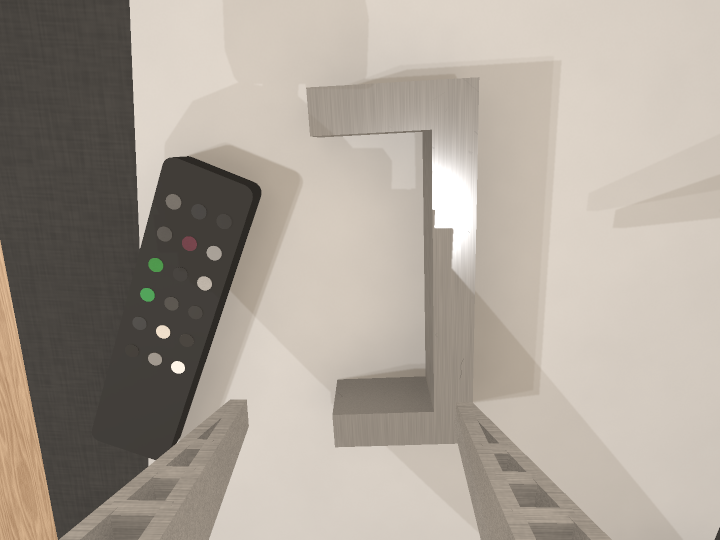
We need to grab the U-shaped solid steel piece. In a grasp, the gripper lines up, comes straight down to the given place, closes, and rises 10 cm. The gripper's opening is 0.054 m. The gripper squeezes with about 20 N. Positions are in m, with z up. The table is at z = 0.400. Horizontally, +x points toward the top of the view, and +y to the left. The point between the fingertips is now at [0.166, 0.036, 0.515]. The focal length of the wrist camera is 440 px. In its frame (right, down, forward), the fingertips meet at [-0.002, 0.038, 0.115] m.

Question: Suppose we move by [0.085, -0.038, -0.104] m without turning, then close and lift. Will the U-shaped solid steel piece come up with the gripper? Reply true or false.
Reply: false

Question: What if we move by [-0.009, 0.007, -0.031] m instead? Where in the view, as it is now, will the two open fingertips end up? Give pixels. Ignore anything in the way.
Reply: [253, 382] and [414, 384]

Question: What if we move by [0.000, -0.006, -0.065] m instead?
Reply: [304, 318] and [439, 319]
